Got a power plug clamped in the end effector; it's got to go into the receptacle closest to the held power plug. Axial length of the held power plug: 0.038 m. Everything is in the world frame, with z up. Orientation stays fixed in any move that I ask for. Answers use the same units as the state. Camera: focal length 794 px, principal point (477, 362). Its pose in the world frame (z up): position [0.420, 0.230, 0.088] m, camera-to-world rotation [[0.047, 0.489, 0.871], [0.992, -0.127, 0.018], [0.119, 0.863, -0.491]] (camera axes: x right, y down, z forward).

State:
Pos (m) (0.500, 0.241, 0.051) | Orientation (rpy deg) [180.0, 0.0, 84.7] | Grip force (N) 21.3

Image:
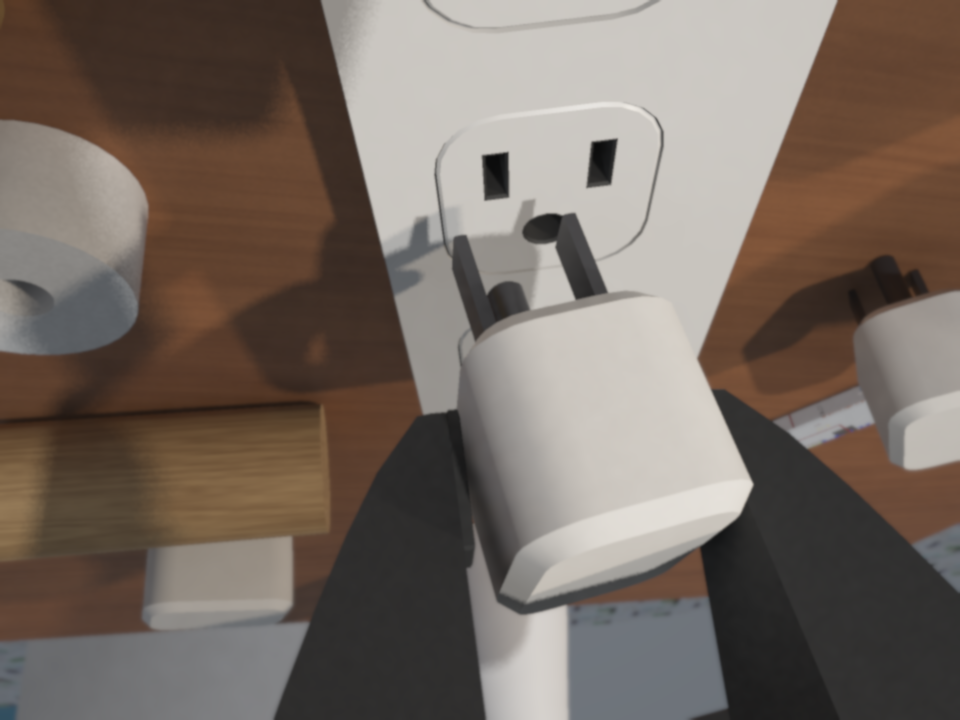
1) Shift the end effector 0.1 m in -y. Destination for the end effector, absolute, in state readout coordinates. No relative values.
(0.500, 0.141, 0.051)

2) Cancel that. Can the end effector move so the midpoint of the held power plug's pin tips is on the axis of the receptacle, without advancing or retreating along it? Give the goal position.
(0.499, 0.247, 0.051)
